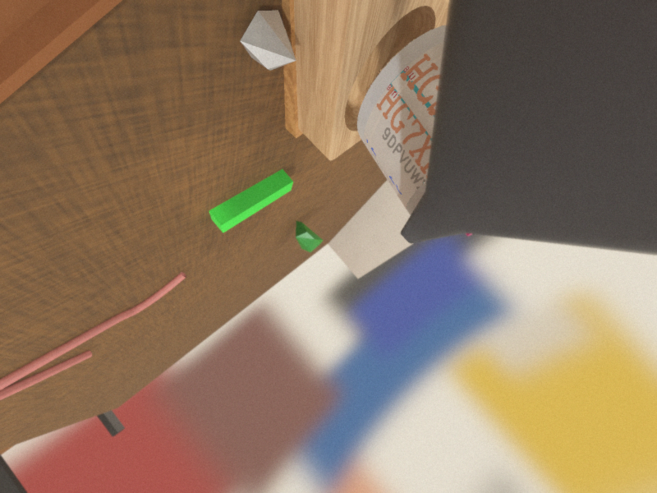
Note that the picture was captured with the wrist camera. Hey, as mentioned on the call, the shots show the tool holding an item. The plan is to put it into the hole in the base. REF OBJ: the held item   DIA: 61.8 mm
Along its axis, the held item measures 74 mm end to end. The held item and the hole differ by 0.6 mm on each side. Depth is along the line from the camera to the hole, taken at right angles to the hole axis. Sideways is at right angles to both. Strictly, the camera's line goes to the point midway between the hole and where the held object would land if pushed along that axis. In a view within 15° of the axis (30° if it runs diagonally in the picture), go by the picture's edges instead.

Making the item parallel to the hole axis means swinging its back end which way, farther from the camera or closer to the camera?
farther

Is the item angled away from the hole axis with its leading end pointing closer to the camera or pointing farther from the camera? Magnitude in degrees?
14.1 degrees farther

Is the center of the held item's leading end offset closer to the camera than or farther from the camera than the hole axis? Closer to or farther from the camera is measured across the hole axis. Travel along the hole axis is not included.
closer

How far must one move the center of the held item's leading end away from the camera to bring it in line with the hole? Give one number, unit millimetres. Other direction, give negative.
6.1

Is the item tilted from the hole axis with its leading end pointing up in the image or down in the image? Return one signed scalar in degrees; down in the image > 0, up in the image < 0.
-8.0

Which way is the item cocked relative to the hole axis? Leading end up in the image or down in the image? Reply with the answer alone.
up

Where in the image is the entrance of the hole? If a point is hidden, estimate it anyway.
[388, 79]

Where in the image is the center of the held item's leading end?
[410, 94]

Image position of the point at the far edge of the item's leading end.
[427, 113]

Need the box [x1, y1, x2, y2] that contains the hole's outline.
[344, 6, 435, 131]

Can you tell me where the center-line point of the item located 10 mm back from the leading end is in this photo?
[420, 108]

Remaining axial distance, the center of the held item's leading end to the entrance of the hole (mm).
16.7 mm

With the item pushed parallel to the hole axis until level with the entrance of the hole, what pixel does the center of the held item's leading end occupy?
[386, 73]
